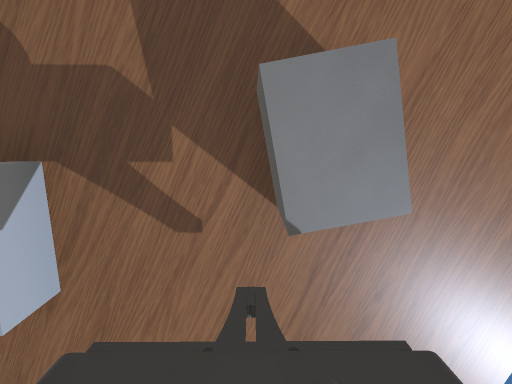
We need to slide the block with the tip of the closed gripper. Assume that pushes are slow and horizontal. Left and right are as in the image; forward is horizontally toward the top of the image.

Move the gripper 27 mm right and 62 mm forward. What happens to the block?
It slides along with almost no turn.
